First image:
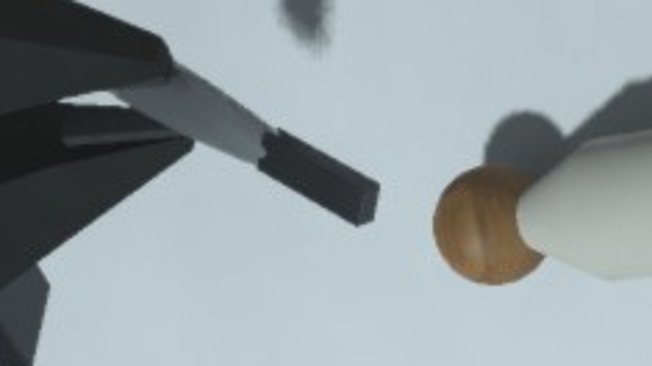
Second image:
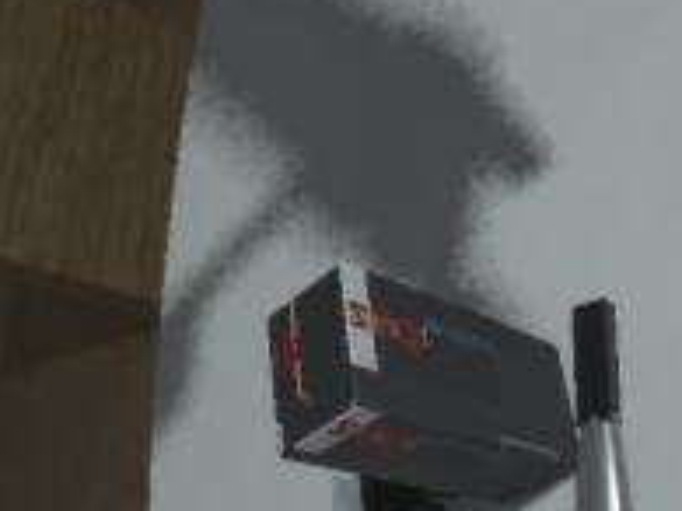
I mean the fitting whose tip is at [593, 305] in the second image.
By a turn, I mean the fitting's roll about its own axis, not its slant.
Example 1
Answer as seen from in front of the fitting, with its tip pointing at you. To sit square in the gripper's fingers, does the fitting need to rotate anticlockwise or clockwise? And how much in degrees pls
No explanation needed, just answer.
32° anticlockwise

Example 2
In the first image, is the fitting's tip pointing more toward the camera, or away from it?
Toward

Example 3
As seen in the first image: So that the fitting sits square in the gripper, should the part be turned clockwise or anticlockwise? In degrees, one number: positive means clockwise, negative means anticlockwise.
-32
